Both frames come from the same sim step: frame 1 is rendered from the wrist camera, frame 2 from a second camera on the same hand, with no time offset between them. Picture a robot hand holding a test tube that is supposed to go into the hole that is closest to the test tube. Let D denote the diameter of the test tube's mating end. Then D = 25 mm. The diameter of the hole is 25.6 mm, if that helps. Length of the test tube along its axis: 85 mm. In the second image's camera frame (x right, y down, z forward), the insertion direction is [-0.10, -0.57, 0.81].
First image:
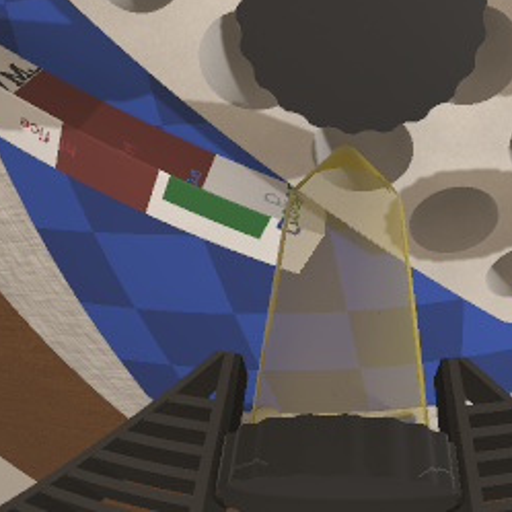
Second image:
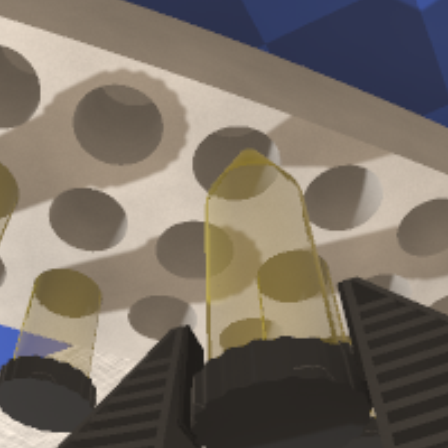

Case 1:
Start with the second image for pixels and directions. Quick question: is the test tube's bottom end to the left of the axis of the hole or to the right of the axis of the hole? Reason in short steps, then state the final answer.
Tip at (249, 157), hole at (236, 164)
Gap along the axis ≈ 0.1 mm
Pushed straight in, it lands at (249, 157)
Its miss has a component of 13.1 px to the right
Scale that way ≈ 3.48 px/mm
Offset = 13.1 / 3.48 = 3.8 mm
=> right
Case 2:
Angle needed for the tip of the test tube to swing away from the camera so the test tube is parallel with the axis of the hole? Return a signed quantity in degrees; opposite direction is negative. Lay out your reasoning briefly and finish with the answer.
Tip at (249, 157)
50 mm back along its center line: (264, 283)
If it were straight, that would be at (264, 283)
The difference has a component of 0.0 px nearer to the camera
At about 3.25 px/mm, that's 0.0 / 3.25 = 0.0 mm
Its back end leans asin(0.0 / 50) = 0° that way
=> 0
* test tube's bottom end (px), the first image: (345, 155)
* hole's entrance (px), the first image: (362, 152)
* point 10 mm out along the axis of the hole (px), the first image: (363, 175)
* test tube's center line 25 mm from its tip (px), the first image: (344, 222)
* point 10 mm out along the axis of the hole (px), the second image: (238, 184)
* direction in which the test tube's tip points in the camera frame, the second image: [-0.10, -0.57, 0.81]
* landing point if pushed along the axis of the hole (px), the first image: (345, 155)
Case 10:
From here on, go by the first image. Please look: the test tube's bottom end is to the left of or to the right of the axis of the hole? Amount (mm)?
4.2 mm left
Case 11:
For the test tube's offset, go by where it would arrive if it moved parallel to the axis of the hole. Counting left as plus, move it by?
-4.2 mm
